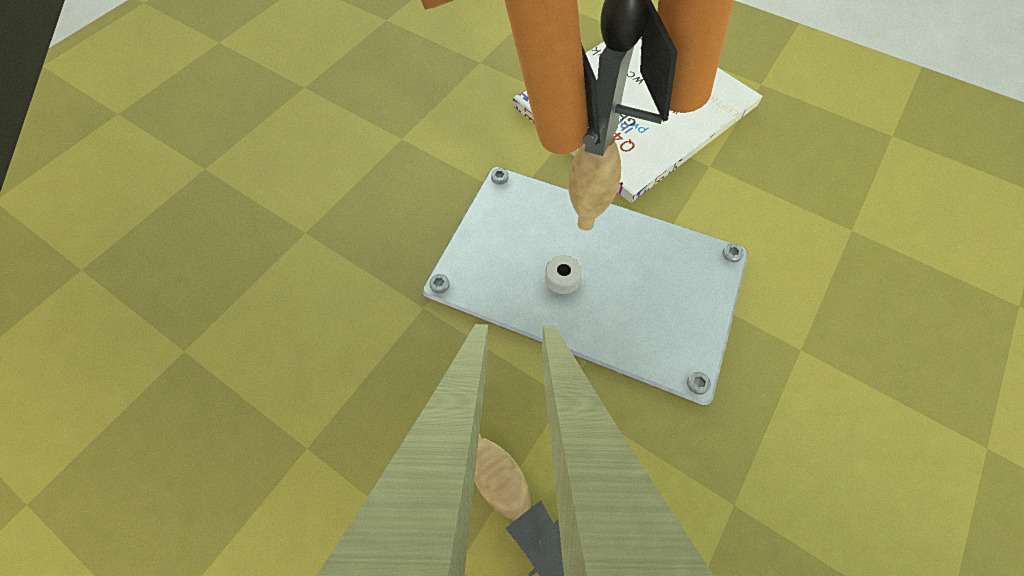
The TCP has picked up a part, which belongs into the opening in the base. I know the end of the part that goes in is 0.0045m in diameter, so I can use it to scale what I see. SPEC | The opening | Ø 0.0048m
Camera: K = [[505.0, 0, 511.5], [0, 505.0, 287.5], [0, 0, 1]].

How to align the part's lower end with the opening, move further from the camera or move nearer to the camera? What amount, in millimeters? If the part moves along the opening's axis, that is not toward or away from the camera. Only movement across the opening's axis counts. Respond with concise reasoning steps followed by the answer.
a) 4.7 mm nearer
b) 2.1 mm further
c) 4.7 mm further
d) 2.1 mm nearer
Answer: Lower end at (585, 224), opening at (563, 270)
Gap along the axis ≈ 33.4 mm
Pushed straight in, it lands at (573, 284)
Its miss has a component of 12.5 px nearer to the camera
Scale that way ≈ 2.65 px/mm
Offset = 12.5 / 2.65 = 4.7 mm
Final answer: c
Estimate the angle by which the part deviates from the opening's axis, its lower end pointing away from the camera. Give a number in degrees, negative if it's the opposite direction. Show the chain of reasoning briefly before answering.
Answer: Lower end at (585, 224)
50 mm back along its center line: (620, 36)
If it were straight, that would be at (618, 64)
The difference has a component of 32.0 px further from the camera
At about 3.57 px/mm, that's 32.0 / 3.57 = 9.0 mm
Its upper end leans asin(9.0 / 50) = 10° that way, so its lower end points nearer to the camera
Final answer: -10
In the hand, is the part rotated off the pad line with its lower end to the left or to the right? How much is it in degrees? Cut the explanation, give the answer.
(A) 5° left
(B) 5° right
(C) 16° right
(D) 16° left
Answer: D
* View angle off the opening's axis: 30°
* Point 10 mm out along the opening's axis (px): (566, 254)
